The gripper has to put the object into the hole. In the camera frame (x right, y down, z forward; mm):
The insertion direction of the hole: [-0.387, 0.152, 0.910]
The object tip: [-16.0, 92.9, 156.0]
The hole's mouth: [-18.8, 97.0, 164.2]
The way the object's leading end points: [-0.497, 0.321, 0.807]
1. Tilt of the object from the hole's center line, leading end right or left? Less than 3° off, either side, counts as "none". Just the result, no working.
left

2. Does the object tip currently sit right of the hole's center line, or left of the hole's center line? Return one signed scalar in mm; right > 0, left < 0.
-1

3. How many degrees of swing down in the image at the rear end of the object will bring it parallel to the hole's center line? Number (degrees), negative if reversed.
10.6

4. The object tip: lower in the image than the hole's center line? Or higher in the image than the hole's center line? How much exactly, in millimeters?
higher, 3 mm
